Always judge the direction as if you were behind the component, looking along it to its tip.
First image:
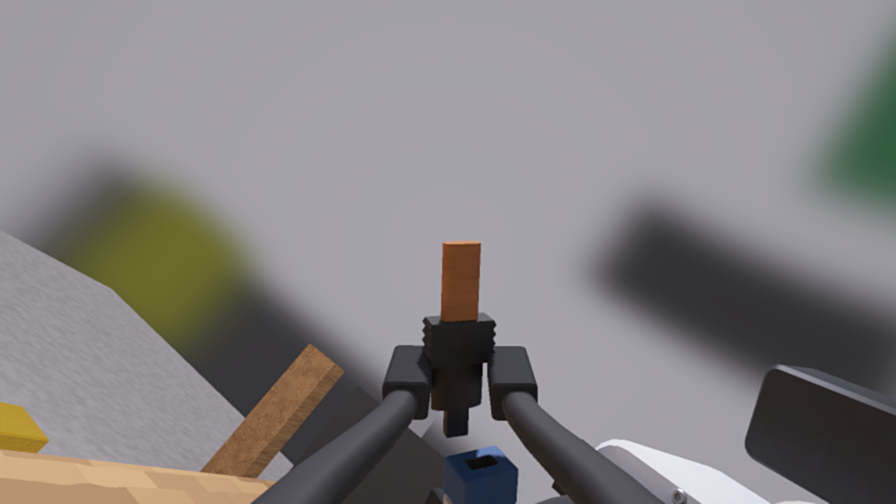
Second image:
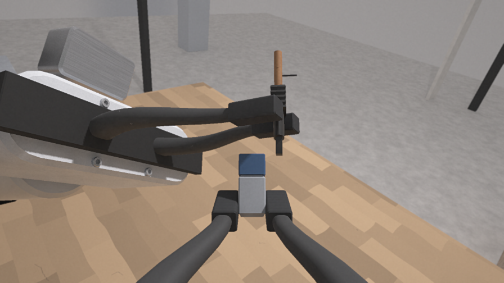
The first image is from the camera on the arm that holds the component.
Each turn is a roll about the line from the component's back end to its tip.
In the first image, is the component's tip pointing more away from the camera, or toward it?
away

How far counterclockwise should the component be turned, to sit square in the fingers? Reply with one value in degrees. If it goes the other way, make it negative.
-20
